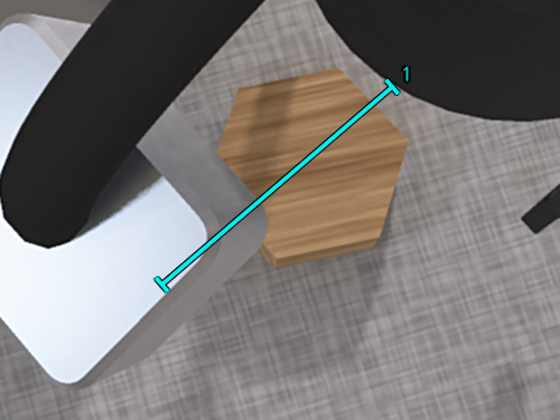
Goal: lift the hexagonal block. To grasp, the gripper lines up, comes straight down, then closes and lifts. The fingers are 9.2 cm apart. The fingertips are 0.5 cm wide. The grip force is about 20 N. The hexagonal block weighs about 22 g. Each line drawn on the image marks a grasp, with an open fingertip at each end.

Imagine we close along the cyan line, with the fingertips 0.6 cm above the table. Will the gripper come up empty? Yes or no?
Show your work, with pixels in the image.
Open fingertips: [161, 284] and [392, 86]
Way in: clear.
The fingers overlap it by 1.0 cm from their tips.
Width at the pads: 5.1 cm
Once gripped, the pads press on it head-on.
Weight: about 22 g
Center of mass: [306, 169], 0.2 cm horizontally from the middle of where it's gripped
The pads can hold that.
Answer: No
